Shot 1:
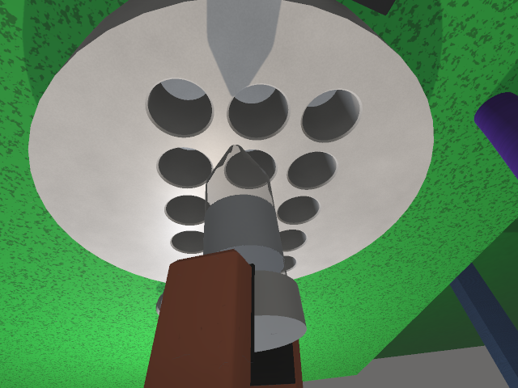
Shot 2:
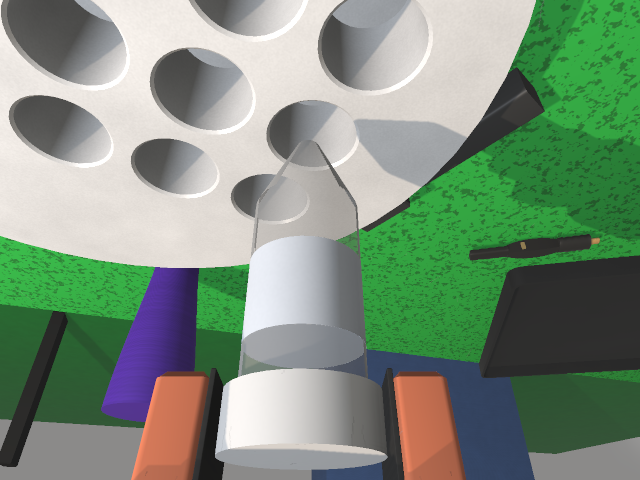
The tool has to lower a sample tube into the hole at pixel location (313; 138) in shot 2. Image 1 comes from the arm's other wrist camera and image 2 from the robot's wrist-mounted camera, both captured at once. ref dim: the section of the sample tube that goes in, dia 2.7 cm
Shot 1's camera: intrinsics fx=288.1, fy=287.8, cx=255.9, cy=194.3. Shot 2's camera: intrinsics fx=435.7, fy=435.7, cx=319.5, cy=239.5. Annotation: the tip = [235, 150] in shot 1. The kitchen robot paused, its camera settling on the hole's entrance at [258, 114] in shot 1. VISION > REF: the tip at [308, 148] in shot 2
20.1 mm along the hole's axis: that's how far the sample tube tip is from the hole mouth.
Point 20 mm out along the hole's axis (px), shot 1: [263, 137]
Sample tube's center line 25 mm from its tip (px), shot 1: [238, 187]
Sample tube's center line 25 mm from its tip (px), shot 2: [306, 214]
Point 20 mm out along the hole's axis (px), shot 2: [312, 181]
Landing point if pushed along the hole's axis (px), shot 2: [309, 104]
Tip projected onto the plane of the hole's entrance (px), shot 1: [233, 125]
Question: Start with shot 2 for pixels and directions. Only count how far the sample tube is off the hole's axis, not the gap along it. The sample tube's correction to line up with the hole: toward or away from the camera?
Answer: Away
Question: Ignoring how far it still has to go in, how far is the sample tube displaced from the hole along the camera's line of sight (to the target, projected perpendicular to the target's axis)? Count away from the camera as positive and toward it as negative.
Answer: -14 mm
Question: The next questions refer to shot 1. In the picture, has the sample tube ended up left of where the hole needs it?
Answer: Yes
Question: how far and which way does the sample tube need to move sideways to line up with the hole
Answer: 14 mm right
